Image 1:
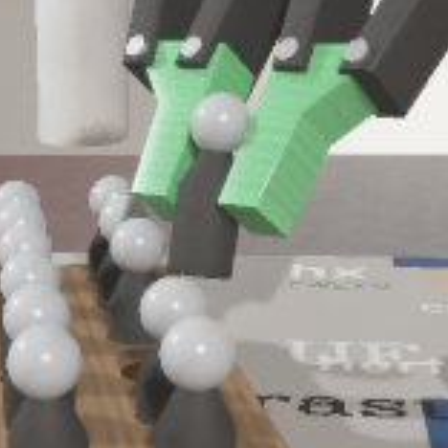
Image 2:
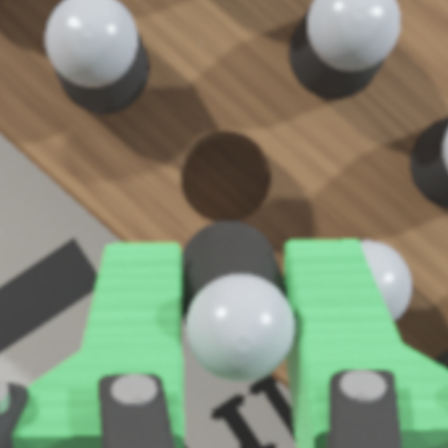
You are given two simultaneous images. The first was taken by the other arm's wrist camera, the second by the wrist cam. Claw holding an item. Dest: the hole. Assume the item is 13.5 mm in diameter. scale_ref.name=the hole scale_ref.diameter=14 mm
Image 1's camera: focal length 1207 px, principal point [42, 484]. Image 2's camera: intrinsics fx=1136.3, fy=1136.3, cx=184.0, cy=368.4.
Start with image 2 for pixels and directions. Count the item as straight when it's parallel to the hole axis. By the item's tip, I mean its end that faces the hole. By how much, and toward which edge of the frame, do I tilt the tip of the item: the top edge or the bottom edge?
13° toward the bottom edge
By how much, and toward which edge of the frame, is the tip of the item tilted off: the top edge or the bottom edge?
13° toward the top edge
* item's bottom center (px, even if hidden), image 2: [227, 268]
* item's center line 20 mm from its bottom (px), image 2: [235, 305]
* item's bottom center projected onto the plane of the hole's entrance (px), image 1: [197, 354]
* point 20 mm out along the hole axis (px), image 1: [154, 276]
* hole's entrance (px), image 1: [154, 371]
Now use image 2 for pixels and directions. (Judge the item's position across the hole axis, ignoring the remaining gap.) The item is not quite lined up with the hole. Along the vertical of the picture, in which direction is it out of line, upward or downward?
Downward
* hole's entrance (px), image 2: [225, 177]
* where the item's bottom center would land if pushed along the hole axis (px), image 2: [224, 269]
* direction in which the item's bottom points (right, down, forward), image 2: [-0.01, -0.31, 0.95]
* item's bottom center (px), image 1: [198, 275]
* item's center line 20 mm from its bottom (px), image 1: [213, 176]
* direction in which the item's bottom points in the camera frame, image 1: [-0.11, 0.96, 0.25]
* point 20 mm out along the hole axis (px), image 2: [229, 164]
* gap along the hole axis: 17.4 mm
